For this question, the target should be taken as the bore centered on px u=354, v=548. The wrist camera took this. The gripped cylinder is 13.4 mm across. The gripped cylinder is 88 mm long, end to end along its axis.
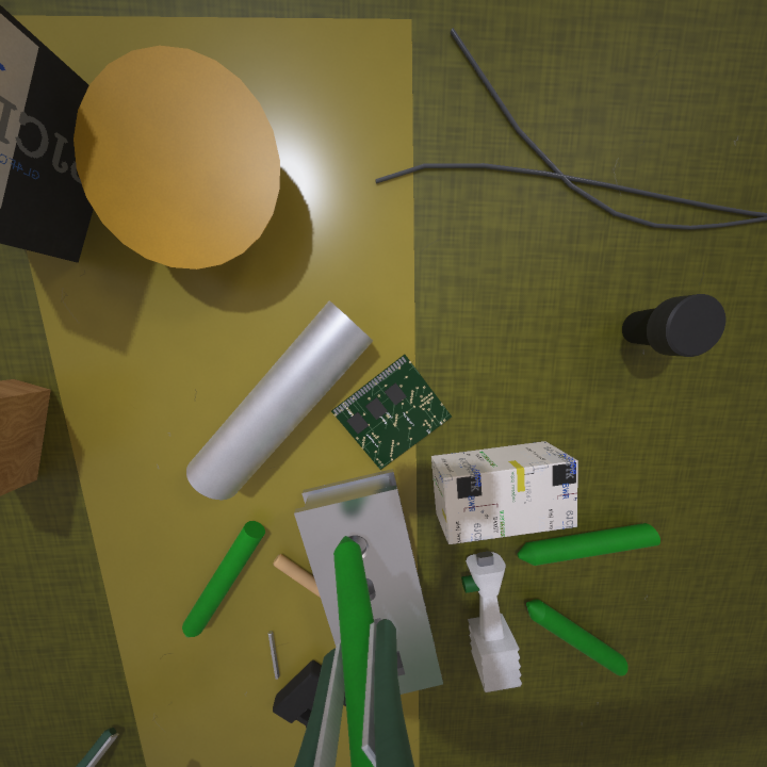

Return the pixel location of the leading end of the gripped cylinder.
[345, 538]
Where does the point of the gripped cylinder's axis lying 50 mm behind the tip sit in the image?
[361, 655]
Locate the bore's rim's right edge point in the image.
[366, 548]
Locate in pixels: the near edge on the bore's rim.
[355, 537]
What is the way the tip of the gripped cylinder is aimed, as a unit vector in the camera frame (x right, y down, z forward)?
[-0.21, -0.36, 0.91]
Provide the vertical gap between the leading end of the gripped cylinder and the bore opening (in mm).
11 mm
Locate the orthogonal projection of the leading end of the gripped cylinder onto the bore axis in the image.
[353, 563]
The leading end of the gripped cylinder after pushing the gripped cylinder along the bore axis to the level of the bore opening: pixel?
[346, 524]
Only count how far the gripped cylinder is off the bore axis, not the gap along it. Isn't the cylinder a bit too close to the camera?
Yes
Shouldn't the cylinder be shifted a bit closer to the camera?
No
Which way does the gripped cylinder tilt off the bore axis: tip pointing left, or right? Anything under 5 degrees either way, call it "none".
Left
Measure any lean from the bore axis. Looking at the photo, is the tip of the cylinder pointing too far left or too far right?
It's pointing too far left.
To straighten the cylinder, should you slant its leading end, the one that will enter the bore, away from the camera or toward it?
away
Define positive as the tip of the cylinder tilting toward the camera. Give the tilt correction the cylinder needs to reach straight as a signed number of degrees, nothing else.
-11
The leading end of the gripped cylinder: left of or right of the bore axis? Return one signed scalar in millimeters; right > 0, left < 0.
-5
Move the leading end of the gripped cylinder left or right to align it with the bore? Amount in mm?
Right, 5 mm
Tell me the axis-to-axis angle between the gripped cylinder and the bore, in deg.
15 degrees
